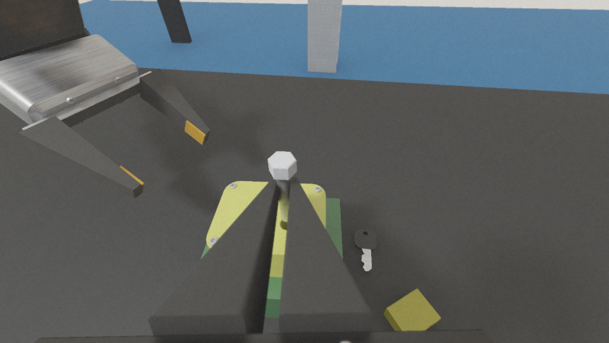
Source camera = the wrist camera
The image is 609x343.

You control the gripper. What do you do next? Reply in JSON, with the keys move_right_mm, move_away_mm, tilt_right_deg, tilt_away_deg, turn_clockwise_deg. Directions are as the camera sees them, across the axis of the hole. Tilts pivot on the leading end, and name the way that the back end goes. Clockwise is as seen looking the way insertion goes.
{"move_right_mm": 0.1, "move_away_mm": 0.0, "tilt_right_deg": 0, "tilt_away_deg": 0, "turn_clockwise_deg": 0}
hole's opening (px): (287, 223)
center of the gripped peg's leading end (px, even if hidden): (286, 217)
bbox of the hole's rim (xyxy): [280, 217, 294, 229]
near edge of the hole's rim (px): (288, 229)
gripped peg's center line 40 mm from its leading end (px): (282, 169)
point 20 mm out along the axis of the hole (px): (285, 203)
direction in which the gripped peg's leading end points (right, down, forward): [0.01, 0.73, 0.69]
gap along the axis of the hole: 6.5 mm
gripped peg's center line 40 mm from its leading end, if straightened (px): (282, 170)
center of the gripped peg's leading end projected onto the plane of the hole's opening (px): (287, 223)
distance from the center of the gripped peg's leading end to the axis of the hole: 0.1 mm
